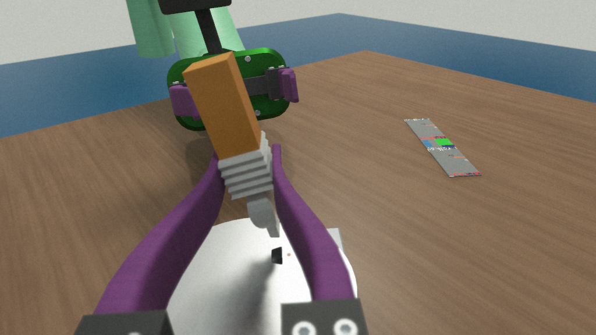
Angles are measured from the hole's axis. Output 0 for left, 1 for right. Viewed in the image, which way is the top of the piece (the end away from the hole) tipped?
0
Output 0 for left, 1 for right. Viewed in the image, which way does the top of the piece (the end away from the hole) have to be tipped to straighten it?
1
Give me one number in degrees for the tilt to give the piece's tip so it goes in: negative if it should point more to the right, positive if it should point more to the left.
+14.4°
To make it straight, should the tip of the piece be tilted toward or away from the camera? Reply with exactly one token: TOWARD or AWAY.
AWAY
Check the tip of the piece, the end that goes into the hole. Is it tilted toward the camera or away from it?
Toward the camera
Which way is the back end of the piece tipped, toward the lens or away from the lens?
Away from the lens
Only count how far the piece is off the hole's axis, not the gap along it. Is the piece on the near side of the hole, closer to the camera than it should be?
No
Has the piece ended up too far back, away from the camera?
Yes
